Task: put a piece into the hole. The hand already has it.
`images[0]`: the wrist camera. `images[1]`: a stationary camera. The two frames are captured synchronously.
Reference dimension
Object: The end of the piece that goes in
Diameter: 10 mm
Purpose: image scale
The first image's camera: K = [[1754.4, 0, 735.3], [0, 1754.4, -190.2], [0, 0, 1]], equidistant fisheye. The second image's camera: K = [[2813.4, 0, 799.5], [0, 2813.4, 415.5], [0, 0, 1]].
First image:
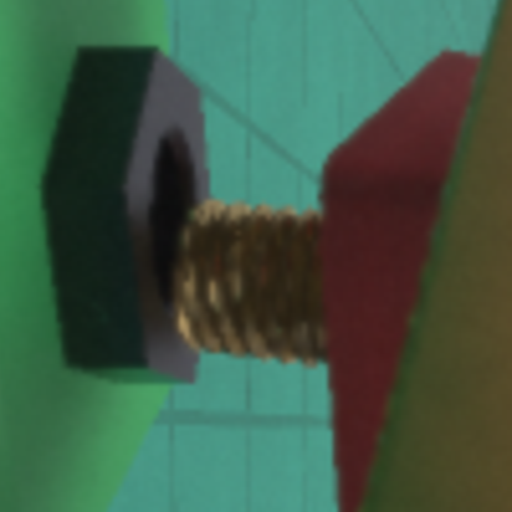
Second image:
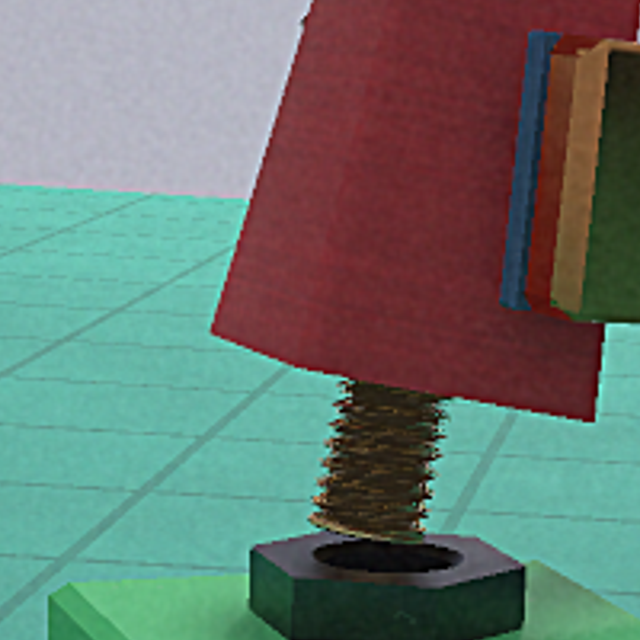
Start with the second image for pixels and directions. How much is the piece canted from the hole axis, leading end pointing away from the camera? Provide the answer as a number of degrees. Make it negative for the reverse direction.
-5.8
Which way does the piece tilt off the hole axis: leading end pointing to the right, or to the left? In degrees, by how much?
Left, 9.4°
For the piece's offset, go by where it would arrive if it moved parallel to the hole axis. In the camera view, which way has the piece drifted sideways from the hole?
To the left
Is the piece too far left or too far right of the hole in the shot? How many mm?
Left, 2 mm
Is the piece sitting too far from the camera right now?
Yes
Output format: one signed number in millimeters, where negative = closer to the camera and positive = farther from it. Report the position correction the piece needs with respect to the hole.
-3
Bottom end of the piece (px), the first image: (200, 274)
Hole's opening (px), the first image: (175, 221)
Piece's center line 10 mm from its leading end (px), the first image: (349, 292)
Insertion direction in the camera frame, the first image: [-1.00, 0.03, -0.07]
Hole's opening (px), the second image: (388, 556)
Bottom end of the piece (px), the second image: (365, 533)
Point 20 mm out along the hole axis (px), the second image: (398, 310)
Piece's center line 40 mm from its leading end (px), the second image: (466, 53)
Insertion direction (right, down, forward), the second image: [-0.06, 0.98, 0.16]
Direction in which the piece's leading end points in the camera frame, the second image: [-0.21, 0.98, 0.04]
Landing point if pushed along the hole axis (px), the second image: (365, 546)
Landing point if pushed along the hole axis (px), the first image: (184, 274)
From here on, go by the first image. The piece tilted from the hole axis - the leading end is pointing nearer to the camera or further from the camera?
Further
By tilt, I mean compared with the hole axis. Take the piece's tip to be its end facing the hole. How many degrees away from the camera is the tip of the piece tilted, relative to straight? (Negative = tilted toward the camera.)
9.3°
